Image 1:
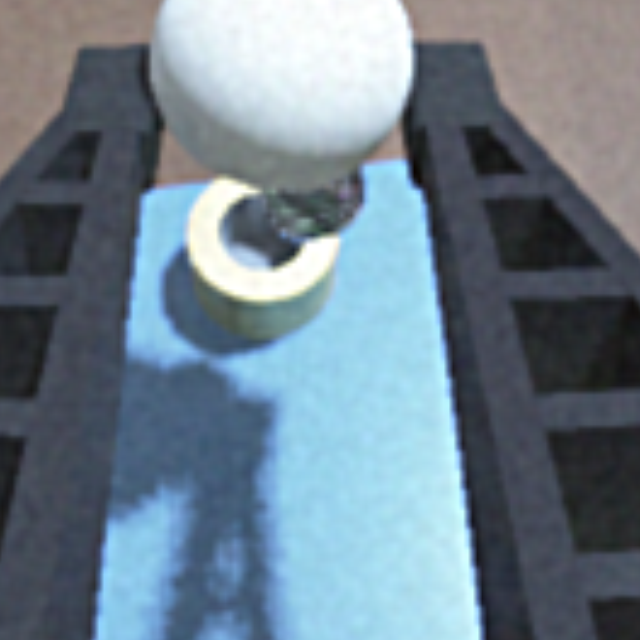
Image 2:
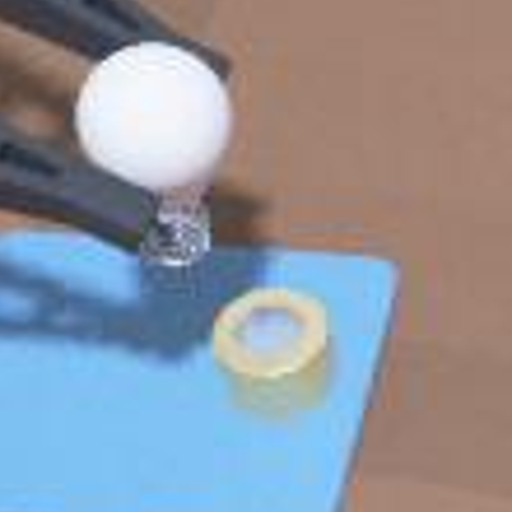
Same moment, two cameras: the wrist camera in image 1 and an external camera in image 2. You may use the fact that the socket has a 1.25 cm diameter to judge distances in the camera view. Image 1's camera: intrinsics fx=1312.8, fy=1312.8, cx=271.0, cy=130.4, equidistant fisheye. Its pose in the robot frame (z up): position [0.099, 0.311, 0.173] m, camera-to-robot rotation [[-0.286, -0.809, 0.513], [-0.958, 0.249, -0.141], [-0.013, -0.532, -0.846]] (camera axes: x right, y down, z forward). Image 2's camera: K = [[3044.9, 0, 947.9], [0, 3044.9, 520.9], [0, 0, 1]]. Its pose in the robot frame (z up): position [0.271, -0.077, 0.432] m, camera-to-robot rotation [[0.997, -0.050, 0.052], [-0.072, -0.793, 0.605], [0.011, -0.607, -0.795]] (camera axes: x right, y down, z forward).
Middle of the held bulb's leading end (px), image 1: (315, 198)
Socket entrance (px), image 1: (263, 231)
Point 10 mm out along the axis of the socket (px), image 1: (261, 194)
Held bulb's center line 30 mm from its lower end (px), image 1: (276, 42)
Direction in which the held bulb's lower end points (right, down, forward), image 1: [0.15, 0.53, 0.83]
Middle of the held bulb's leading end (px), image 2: (176, 246)
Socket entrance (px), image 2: (269, 330)
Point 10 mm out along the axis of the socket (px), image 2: (260, 293)
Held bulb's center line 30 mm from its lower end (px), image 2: (152, 106)
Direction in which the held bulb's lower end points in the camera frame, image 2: [-0.05, 0.71, 0.71]
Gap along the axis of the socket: 0.0267 m
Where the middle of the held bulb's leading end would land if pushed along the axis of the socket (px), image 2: (204, 347)
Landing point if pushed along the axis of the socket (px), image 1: (312, 297)
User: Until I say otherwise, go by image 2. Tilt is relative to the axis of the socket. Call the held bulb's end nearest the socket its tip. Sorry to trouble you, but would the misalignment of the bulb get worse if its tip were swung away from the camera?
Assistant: No
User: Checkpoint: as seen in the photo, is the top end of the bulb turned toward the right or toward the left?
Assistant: right
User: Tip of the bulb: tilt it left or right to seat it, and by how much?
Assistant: Right by 5°
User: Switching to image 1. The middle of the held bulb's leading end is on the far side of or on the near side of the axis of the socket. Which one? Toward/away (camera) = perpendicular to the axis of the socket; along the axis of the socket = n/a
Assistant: Near side
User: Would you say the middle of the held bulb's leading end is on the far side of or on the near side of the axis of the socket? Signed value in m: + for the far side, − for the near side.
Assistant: -0.0099
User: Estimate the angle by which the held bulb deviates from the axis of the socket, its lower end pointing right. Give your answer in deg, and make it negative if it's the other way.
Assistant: 8
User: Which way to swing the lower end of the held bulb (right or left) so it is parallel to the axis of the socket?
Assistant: Left
